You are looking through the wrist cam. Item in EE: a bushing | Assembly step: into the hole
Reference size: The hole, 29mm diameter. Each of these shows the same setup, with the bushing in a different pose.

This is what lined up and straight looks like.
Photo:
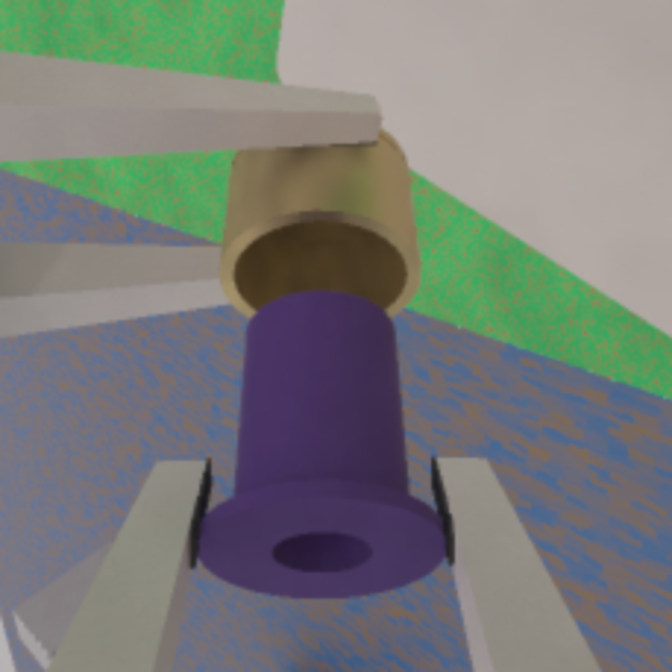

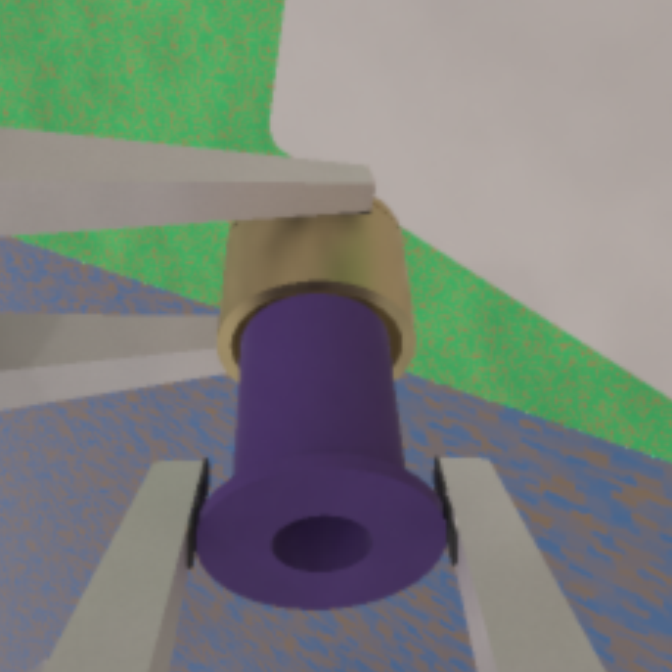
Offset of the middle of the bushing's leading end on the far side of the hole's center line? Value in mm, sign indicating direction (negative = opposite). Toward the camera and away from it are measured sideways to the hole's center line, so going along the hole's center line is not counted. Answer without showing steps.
-7.0
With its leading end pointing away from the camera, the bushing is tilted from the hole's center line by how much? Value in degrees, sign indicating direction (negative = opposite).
4

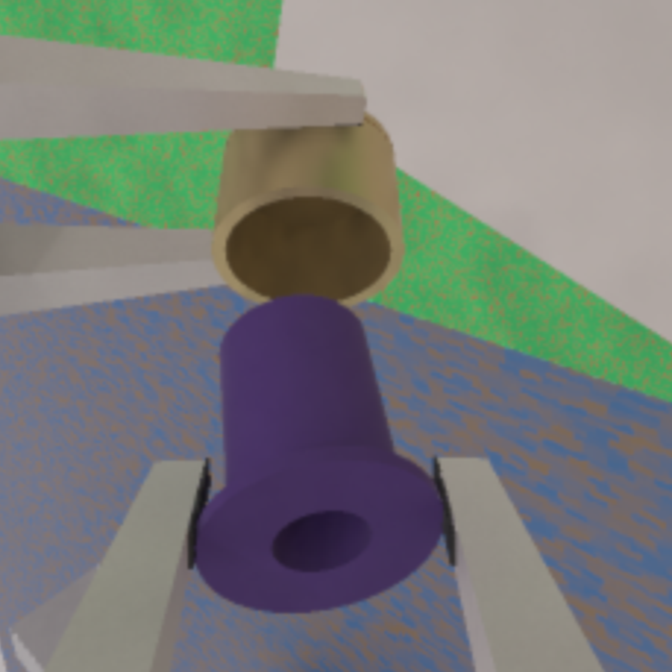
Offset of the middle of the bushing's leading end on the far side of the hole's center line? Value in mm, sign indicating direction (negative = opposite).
1.8
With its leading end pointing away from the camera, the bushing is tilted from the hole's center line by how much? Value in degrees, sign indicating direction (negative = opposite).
9

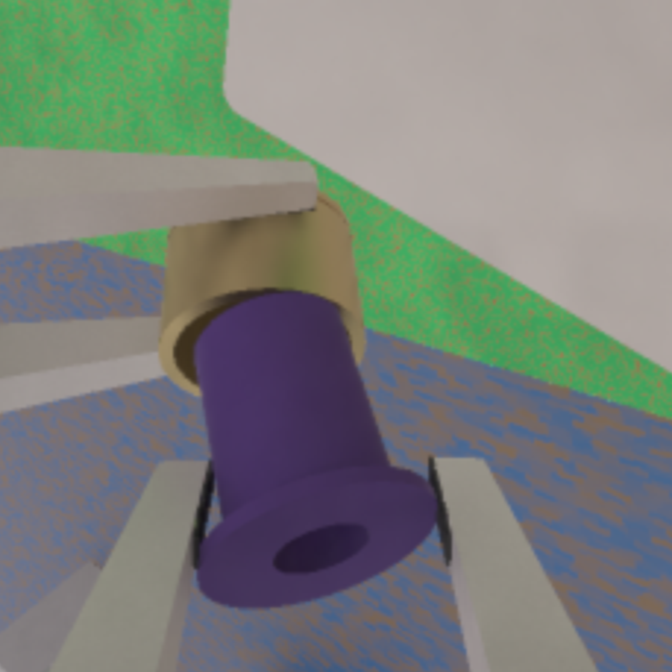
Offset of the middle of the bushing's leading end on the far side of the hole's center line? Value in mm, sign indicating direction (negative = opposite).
-6.3
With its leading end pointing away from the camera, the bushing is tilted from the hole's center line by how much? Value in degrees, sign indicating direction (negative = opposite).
1

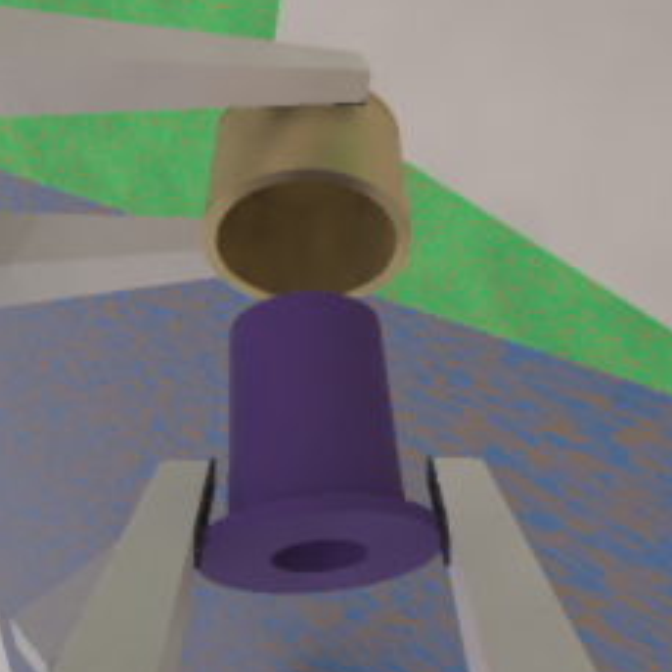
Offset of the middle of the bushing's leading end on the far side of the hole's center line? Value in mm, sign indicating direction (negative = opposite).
7.5
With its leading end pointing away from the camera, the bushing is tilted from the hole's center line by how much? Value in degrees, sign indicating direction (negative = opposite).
-5

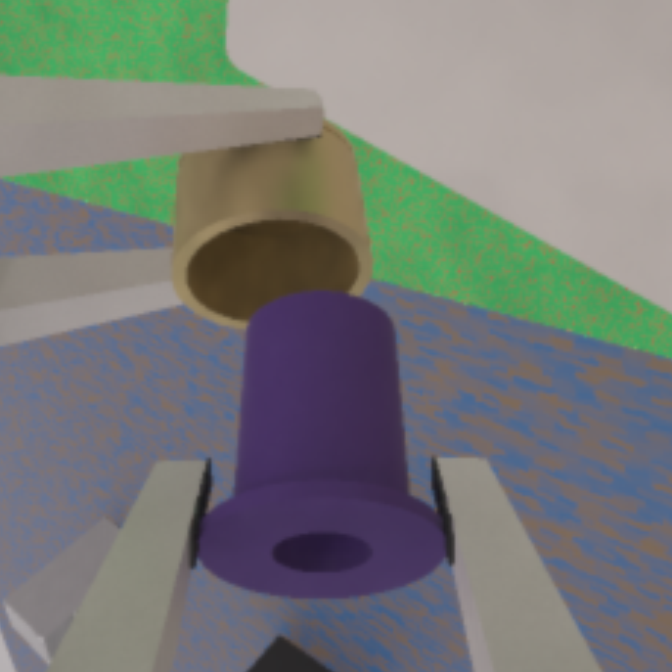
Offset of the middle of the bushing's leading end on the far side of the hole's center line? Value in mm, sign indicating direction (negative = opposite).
-0.1
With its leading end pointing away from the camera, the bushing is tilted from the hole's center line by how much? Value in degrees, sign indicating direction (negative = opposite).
2

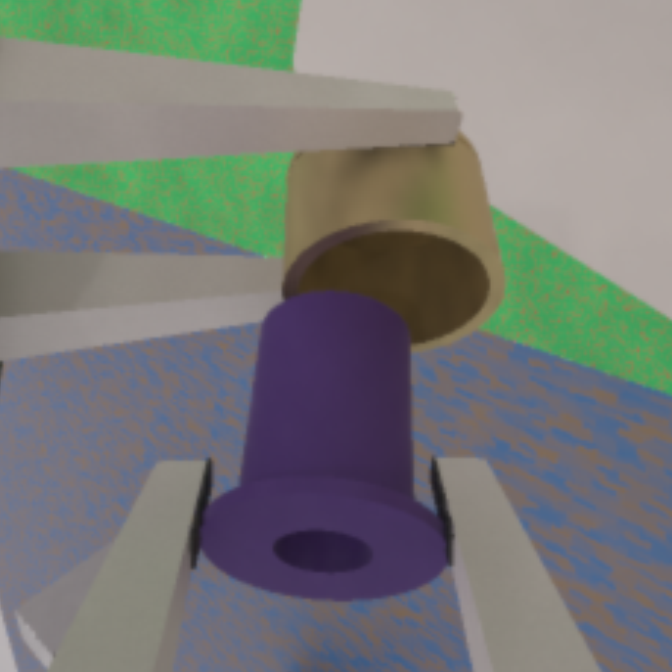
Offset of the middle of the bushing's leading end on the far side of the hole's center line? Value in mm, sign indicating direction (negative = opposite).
8.4
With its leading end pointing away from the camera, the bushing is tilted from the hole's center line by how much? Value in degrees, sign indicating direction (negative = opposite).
1
